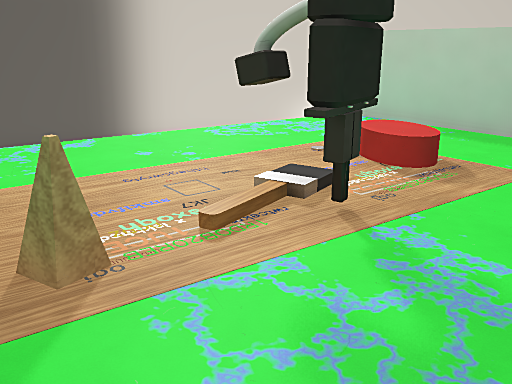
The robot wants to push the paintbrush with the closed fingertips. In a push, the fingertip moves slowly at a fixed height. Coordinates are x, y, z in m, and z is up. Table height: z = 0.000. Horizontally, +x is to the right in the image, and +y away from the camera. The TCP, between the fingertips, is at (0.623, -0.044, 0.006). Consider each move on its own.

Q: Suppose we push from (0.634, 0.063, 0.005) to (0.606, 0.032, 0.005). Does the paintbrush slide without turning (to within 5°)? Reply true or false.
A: true

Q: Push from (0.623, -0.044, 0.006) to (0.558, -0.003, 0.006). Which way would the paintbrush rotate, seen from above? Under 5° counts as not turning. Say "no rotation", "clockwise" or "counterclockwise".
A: clockwise

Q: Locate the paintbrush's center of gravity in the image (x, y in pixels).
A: (279, 187)

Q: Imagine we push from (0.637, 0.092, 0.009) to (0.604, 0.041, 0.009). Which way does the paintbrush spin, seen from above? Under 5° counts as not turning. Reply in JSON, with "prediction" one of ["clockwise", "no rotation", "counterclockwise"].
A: {"prediction": "no rotation"}

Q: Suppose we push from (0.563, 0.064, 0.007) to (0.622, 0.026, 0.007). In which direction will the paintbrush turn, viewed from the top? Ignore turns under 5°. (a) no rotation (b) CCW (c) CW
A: c

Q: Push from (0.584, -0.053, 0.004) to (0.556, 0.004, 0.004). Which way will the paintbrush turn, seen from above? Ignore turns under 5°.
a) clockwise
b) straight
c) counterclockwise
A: a

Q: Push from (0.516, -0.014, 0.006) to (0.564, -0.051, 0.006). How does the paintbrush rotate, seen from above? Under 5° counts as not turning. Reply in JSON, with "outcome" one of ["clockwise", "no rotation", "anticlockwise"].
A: {"outcome": "anticlockwise"}

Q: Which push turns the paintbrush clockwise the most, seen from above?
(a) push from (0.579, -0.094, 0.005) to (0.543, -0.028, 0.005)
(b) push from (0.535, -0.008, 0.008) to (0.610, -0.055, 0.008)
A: (a)

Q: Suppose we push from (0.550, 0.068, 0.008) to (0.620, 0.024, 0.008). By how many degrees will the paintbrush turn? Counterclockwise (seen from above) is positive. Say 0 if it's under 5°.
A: -28

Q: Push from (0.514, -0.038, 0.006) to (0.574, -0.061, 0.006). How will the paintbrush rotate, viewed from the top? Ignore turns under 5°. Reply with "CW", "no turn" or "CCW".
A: CCW
